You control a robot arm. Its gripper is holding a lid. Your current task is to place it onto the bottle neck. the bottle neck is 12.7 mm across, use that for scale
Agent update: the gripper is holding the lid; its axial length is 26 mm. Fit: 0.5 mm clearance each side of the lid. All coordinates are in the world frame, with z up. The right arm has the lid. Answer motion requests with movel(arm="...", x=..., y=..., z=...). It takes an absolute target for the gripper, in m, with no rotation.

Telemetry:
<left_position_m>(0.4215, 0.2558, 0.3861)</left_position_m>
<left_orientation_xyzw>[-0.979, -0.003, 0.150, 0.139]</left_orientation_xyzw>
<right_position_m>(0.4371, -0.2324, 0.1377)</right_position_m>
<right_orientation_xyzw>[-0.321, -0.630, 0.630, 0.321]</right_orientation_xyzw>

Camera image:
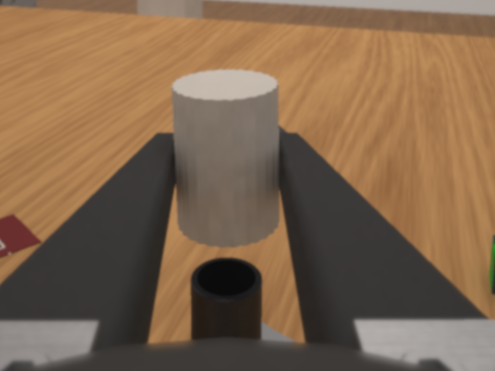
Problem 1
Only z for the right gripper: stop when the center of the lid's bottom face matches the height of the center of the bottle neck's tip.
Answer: movel(arm="right", x=0.4371, y=-0.2324, z=0.1302)
